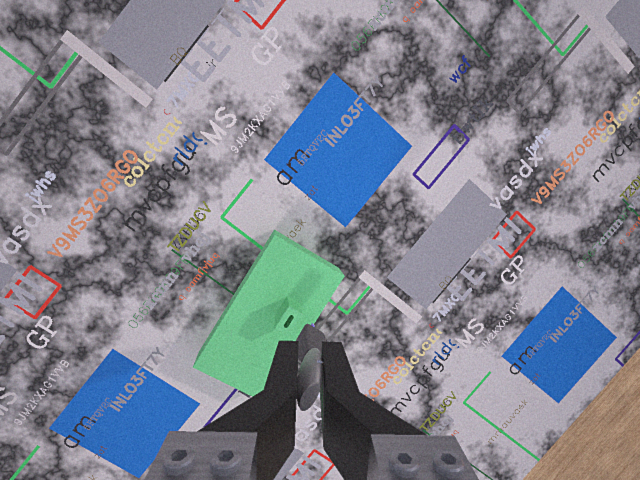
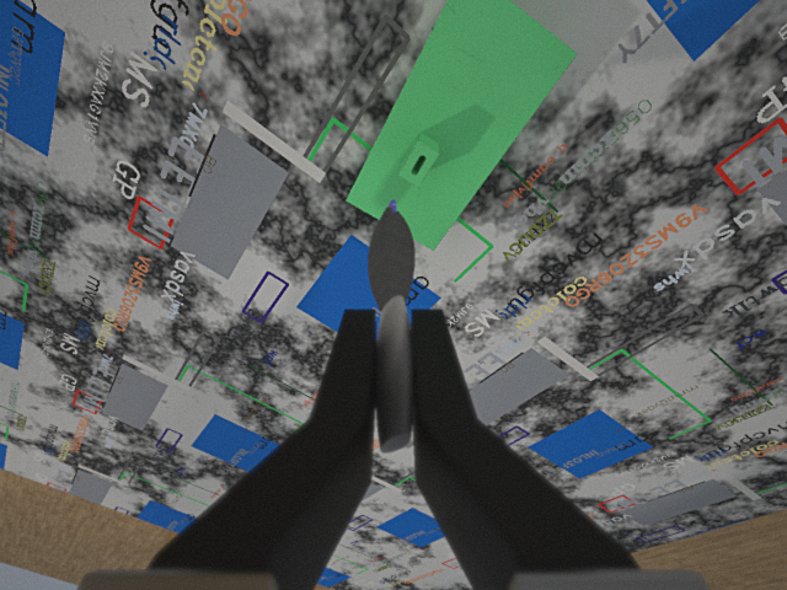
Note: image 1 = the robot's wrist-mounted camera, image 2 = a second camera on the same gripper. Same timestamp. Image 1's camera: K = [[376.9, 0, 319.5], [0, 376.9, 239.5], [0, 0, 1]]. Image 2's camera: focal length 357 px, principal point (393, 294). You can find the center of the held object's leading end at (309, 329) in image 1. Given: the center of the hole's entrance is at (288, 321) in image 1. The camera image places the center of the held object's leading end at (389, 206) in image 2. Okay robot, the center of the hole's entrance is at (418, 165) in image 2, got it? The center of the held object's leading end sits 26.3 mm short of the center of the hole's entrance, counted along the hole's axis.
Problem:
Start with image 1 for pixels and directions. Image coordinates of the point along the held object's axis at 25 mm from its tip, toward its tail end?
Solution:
(309, 343)

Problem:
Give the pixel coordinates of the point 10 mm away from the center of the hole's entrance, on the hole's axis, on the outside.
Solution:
(289, 329)

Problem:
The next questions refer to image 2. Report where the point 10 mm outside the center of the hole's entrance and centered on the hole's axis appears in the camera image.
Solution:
(417, 172)

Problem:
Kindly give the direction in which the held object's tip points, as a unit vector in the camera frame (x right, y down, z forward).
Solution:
[-0.02, -0.70, 0.71]

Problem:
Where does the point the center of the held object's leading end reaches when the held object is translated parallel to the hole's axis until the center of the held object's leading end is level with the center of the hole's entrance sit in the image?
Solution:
(396, 182)

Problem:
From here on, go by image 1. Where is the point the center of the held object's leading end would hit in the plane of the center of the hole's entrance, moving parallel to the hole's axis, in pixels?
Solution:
(304, 309)

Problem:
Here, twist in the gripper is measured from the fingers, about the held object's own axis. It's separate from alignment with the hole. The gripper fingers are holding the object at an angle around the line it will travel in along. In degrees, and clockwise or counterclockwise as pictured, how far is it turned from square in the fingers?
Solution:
28 degrees, clockwise

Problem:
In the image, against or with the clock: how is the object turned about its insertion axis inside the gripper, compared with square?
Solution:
with the clock

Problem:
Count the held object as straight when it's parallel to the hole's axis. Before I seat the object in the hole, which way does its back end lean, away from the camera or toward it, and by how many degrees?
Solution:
Toward the camera, by 11 degrees.

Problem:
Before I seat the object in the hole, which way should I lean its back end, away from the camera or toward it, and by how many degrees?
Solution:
Away from the camera, by 11 degrees.

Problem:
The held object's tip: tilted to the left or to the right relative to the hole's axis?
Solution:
right

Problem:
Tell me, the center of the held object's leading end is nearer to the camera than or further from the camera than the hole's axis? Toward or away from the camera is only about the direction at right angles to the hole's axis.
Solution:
nearer

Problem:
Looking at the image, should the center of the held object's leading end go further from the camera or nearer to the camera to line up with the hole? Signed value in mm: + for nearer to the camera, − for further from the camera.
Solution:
-5

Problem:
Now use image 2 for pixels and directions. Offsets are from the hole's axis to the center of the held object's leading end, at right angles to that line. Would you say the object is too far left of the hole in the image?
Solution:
Yes

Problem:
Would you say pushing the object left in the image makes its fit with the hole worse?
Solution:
Yes

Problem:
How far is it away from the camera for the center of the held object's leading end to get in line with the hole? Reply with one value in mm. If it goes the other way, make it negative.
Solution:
-8
